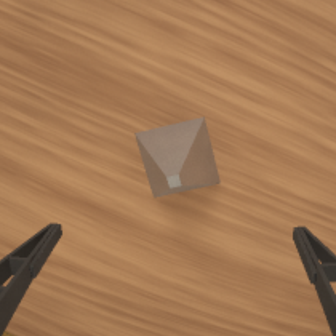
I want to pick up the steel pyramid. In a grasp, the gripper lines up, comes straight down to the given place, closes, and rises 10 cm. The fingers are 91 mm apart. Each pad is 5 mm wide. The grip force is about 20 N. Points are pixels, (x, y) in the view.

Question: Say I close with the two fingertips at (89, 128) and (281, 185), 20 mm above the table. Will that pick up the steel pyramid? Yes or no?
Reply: No
